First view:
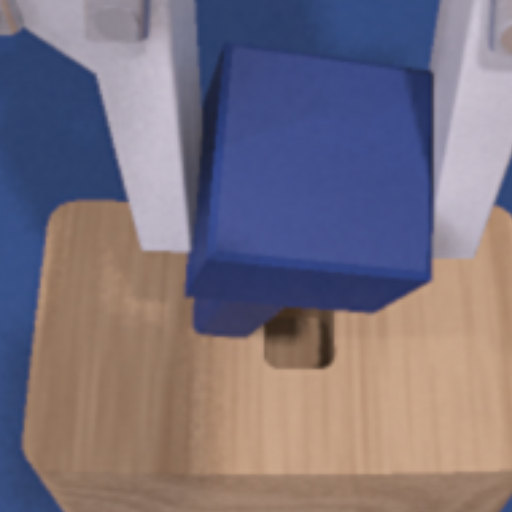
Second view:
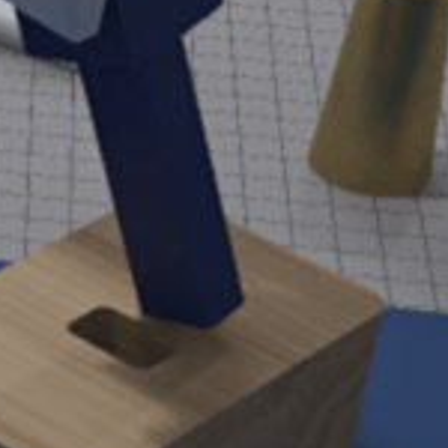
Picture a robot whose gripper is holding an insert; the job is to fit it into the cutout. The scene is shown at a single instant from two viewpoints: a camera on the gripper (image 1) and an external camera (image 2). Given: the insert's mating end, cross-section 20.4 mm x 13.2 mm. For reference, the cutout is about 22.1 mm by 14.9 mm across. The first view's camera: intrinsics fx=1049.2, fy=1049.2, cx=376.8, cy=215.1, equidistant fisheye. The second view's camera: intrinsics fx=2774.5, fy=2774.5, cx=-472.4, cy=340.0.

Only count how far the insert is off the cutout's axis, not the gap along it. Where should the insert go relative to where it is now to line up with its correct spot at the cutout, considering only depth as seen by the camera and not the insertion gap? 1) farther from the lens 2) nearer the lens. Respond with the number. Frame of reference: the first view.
2
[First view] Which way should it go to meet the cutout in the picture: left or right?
Right
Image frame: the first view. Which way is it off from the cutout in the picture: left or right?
Left
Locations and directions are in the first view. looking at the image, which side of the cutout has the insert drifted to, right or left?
left
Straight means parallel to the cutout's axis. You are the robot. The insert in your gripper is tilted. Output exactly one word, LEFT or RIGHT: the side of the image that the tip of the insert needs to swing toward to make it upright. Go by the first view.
RIGHT
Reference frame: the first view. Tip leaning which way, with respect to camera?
Away from the camera.
